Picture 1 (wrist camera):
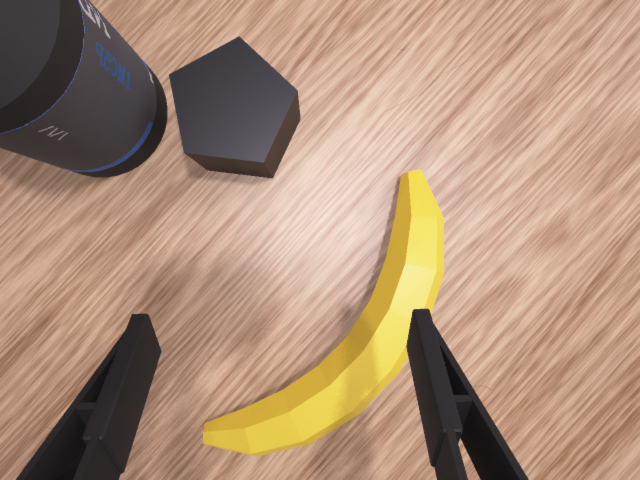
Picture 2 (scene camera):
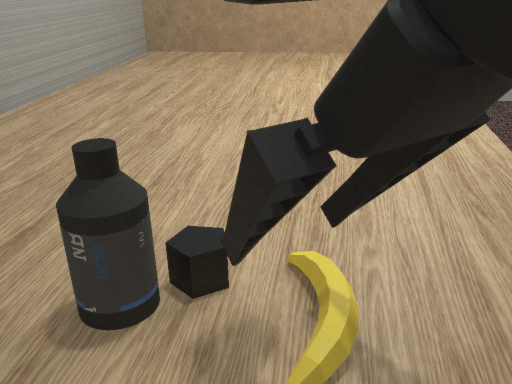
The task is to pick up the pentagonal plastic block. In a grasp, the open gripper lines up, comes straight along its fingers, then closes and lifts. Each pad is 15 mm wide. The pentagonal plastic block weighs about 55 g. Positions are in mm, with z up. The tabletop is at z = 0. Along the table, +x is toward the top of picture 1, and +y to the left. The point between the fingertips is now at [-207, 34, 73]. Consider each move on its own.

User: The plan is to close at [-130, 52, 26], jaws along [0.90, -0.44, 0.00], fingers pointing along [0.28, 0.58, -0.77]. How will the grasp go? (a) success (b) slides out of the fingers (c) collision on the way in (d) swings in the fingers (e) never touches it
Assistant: a

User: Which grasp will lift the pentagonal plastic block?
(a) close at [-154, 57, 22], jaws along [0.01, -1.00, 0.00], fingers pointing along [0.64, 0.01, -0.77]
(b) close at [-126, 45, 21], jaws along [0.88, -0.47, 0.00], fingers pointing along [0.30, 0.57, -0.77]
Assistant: (b)

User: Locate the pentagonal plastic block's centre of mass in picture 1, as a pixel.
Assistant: [238, 117]
